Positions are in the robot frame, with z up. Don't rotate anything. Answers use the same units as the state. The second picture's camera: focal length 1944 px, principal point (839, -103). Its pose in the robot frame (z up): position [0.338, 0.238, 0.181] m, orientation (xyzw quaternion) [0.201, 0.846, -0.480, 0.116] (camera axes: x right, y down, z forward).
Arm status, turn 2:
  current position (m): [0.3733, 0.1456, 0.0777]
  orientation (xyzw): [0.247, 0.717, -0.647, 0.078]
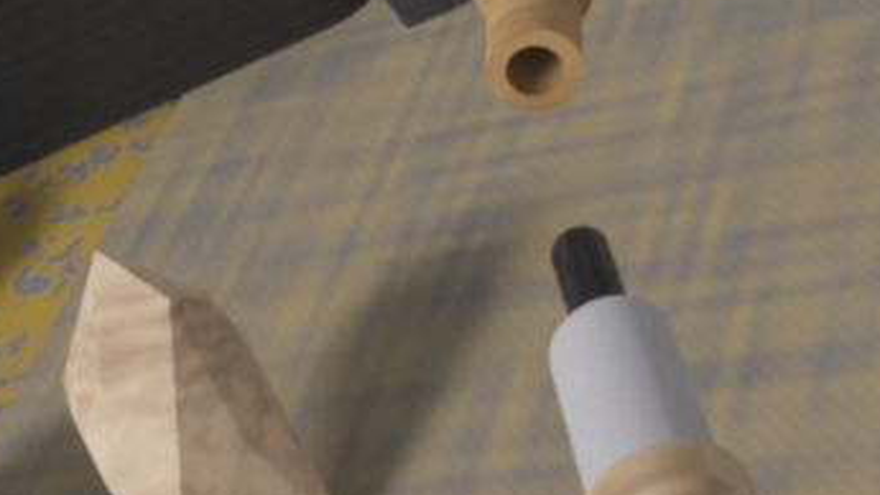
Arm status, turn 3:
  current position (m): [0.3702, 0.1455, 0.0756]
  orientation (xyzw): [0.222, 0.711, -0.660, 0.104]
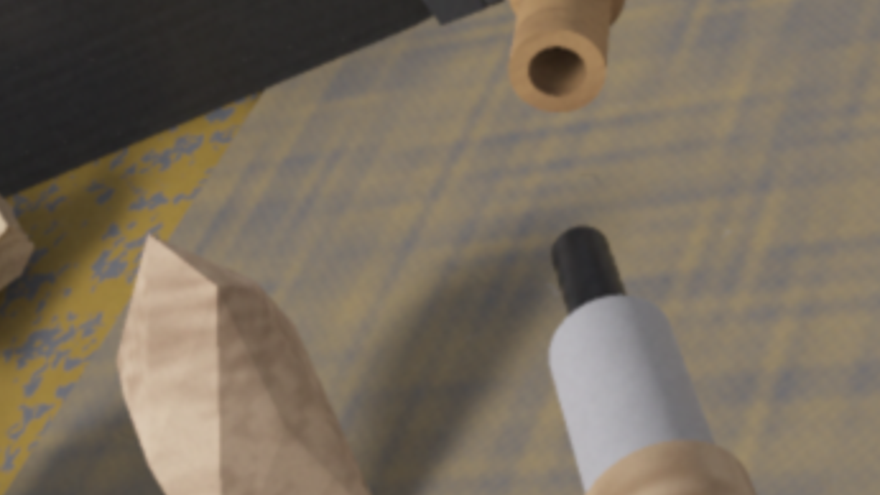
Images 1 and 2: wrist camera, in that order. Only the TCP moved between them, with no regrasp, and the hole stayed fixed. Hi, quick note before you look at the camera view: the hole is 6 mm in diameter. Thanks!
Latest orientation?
[0.222, 0.711, -0.660, 0.104]

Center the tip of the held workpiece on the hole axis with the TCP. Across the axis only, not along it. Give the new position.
[0.3731, 0.1448, 0.0783]
